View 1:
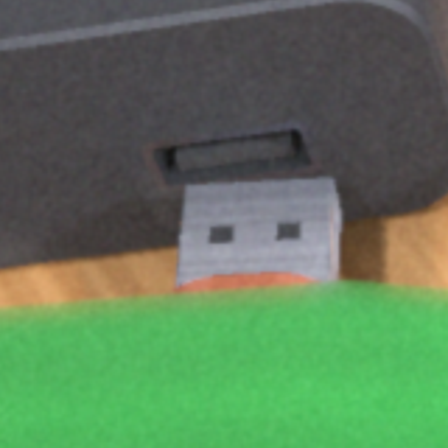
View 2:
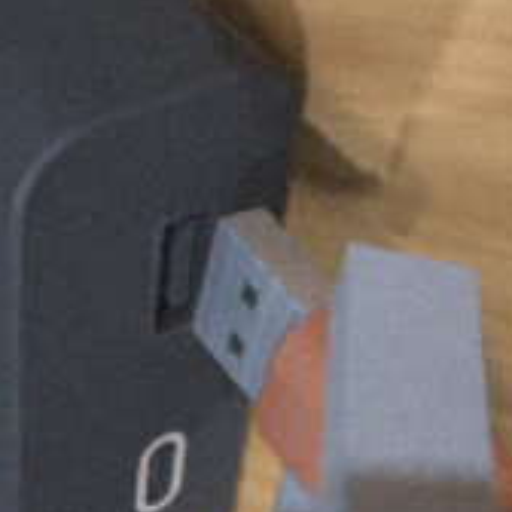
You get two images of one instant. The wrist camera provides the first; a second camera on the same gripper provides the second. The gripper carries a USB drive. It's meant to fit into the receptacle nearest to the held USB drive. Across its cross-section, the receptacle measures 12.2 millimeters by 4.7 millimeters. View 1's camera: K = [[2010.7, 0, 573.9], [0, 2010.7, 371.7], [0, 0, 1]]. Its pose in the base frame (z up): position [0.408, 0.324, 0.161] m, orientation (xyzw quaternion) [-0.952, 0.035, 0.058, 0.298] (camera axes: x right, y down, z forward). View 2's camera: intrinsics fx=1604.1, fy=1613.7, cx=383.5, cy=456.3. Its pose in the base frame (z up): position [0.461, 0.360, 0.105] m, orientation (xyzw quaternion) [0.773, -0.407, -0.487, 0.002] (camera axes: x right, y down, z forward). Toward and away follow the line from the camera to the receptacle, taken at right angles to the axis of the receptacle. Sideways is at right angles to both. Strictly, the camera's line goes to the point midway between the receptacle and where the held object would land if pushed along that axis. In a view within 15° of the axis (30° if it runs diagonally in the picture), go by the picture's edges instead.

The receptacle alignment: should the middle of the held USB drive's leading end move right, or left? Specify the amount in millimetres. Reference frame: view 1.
Left, 3 mm
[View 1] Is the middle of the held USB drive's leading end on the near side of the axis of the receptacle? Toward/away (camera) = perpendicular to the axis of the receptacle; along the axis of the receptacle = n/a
No
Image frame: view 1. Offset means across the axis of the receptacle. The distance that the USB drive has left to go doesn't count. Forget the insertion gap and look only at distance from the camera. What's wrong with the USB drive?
Too far from the camera.
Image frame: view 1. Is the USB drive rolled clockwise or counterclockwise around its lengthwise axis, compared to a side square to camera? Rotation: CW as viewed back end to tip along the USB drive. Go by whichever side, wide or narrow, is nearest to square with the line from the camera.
Counterclockwise
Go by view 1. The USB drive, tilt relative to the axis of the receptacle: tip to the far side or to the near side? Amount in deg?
Far side, 2 deg
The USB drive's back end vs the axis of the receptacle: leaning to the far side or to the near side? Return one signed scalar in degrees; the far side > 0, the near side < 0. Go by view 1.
-2
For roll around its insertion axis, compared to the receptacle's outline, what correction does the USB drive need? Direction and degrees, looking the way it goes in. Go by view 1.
Counterclockwise 6°
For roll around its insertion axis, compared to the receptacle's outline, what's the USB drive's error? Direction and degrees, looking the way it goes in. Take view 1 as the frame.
Clockwise 6°
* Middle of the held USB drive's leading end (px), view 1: [263, 198]
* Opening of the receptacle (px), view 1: [232, 157]
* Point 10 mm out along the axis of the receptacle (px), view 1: [228, 253]
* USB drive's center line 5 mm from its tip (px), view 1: [260, 244]
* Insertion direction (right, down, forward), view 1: [-0.07, -0.82, 0.57]
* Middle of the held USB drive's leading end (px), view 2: [225, 268]
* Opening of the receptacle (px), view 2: [181, 272]
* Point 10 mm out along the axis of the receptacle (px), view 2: [255, 348]
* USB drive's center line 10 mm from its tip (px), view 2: [296, 348]
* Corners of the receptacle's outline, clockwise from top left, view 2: [163, 225], [211, 206], [198, 316], [153, 336]
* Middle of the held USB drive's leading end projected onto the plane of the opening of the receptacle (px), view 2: [202, 245]
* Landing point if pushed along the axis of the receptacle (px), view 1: [264, 169]
